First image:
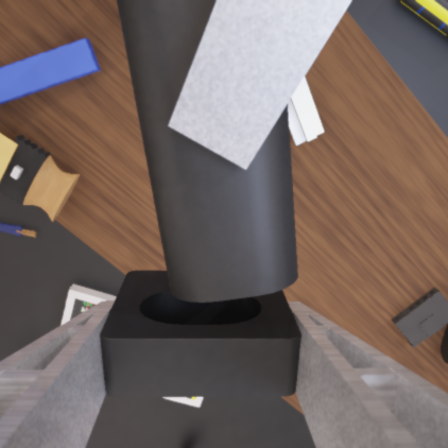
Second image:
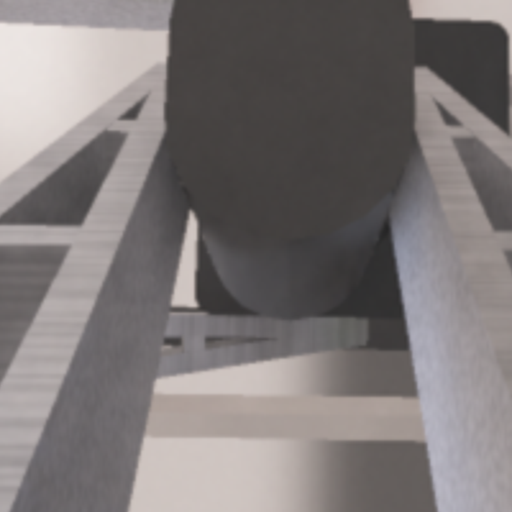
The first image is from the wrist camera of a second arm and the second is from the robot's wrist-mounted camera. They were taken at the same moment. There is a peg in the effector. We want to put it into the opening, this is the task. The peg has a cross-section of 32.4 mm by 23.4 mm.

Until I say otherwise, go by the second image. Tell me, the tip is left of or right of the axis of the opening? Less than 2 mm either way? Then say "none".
Left

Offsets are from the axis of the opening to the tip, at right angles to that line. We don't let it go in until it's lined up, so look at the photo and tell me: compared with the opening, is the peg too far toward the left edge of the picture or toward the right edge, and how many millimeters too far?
Toward the left edge, 5 mm

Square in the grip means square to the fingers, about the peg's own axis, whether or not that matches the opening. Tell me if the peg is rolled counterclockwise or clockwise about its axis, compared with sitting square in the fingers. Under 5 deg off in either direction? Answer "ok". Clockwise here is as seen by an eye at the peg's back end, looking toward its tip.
ok

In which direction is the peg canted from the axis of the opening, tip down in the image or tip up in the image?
Down

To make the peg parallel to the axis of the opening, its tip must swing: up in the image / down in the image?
Up

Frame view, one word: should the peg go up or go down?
up

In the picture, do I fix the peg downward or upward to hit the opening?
Fix it upward in the picture.

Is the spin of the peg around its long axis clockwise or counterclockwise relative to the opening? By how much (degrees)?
Counterclockwise, 1 deg
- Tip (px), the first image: (234, 280)
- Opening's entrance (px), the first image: (201, 305)
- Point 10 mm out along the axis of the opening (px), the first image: (201, 270)
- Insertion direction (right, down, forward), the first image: [-0.03, 0.91, 0.42]
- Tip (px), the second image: (292, 209)
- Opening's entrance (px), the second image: (325, 161)
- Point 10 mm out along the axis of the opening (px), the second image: (327, 153)
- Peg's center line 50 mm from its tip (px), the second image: (291, 109)
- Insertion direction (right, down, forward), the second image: [-0.06, 0.16, 0.99]
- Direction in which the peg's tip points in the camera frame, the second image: [-0.05, 0.30, 0.95]
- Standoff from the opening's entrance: 9 mm
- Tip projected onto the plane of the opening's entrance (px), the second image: (292, 213)
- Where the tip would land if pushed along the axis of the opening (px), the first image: (233, 313)
